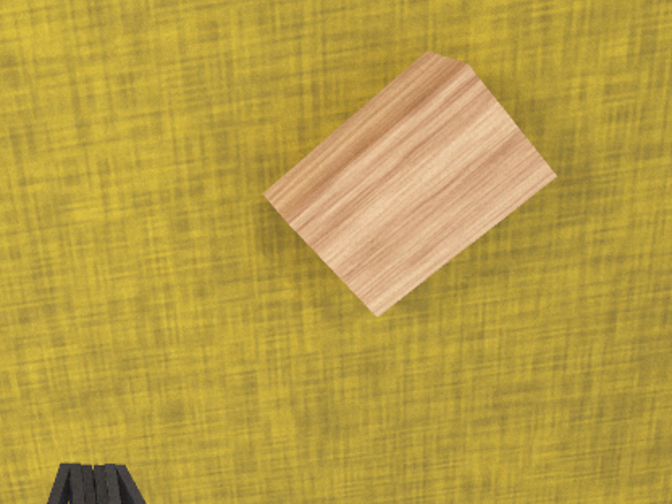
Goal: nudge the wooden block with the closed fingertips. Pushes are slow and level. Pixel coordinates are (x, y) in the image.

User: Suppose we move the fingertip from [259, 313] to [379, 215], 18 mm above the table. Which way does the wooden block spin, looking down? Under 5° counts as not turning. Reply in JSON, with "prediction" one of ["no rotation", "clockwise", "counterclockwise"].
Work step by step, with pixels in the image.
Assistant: In the image, it goes mostly right.
The center of mass is at [401, 185]. Projected to the push's height, it's at [408, 190].
The push's line passes through the center of mass.
Pushing right, through the center of mass, slides it with almost no turn.
Answer: {"prediction": "no rotation"}
